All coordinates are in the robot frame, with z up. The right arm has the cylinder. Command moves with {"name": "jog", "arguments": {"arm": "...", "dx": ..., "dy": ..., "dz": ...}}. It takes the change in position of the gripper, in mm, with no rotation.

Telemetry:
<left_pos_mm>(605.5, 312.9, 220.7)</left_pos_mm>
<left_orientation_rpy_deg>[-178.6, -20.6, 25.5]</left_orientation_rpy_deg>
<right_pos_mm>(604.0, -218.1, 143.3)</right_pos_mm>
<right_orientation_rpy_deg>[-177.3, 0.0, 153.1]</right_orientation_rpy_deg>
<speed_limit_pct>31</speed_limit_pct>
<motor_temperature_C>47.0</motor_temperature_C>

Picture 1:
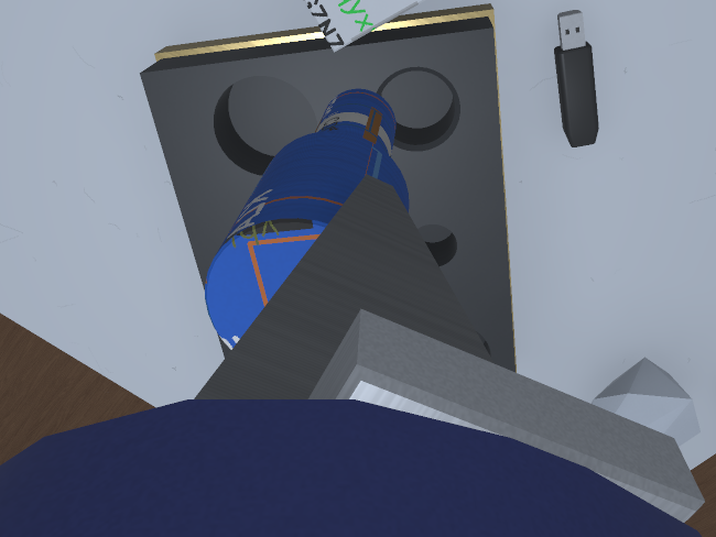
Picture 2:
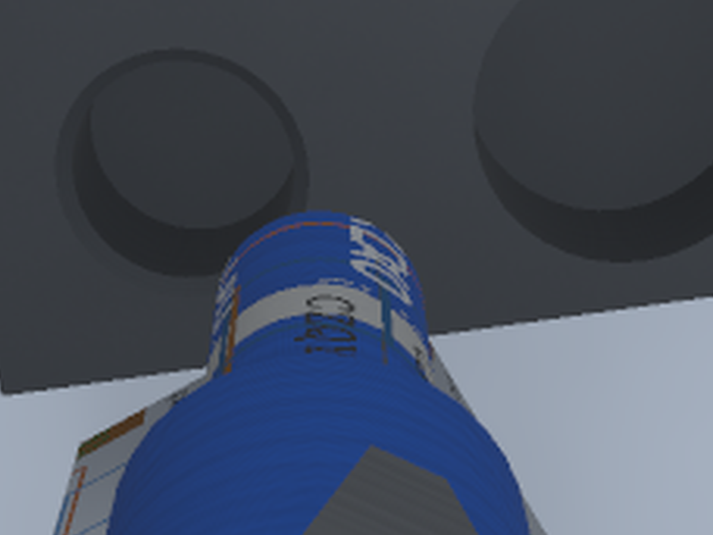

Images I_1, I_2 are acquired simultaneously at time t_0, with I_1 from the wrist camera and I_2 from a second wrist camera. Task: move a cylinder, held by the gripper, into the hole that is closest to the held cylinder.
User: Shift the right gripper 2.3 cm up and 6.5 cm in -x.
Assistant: {"name": "jog", "arguments": {"arm": "right", "dx": -65.0, "dy": 0.0, "dz": 23.0}}
